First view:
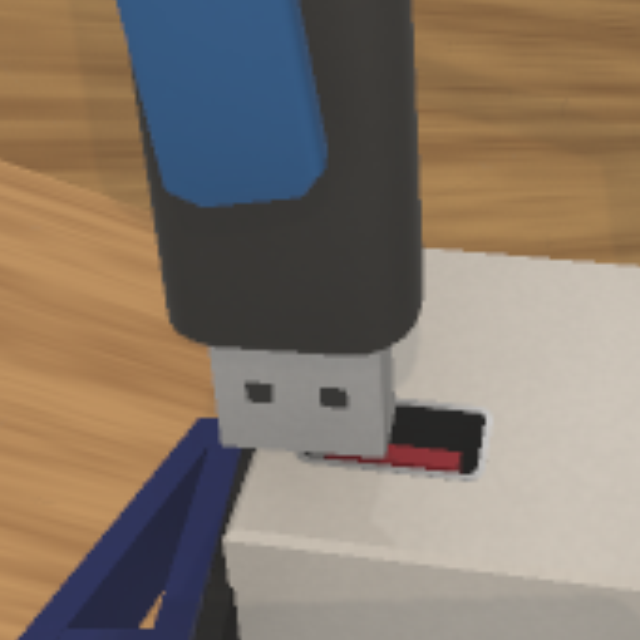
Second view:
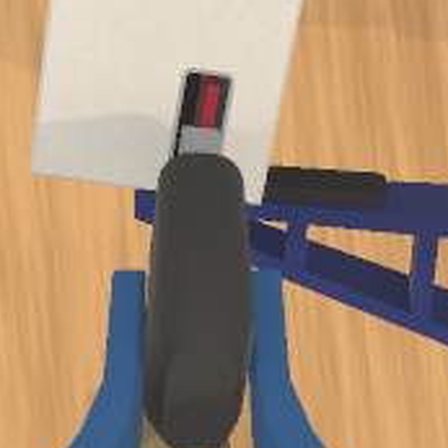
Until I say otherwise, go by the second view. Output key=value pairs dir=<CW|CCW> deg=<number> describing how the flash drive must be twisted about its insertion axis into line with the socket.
dir=CW deg=2.4
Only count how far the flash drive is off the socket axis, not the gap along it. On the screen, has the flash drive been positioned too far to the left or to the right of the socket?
It has been positioned too far to the left.
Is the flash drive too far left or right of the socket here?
left
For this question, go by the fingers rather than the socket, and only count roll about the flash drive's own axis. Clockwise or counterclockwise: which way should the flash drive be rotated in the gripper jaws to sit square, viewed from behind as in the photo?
Counterclockwise
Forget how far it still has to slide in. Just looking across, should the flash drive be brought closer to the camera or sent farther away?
closer
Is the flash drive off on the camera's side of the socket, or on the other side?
the other side
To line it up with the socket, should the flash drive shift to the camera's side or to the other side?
the camera's side
